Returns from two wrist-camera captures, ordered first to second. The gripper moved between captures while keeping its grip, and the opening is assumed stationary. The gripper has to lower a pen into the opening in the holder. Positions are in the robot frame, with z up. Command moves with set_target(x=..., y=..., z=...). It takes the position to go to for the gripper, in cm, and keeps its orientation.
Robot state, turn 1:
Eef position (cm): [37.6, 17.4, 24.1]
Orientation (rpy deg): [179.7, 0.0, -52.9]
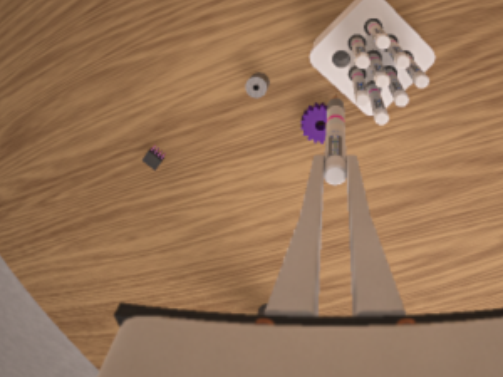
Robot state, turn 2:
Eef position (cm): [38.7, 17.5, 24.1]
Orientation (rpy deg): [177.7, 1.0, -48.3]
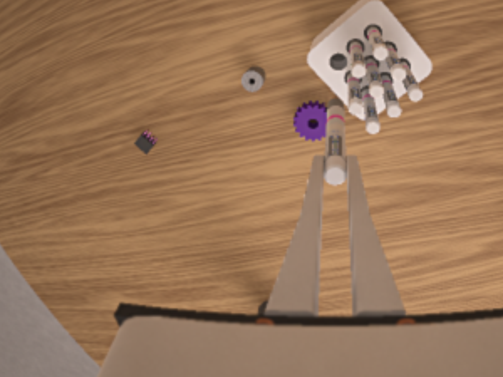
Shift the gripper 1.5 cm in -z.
set_target(x=38.7, y=17.5, z=22.6)
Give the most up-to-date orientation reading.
[177.7, 1.0, -48.3]
